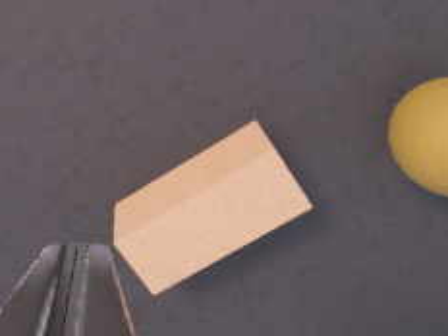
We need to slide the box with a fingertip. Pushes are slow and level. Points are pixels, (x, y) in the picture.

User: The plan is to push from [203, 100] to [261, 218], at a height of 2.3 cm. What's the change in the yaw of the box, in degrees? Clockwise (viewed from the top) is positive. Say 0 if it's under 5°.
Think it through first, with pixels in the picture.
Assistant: In the picture, it goes mostly down.
The center of mass is at [205, 205].
The push's line passes right of the center of mass.
Pushing down, right of the center of mass, turns it clockwise.
Answer: 45
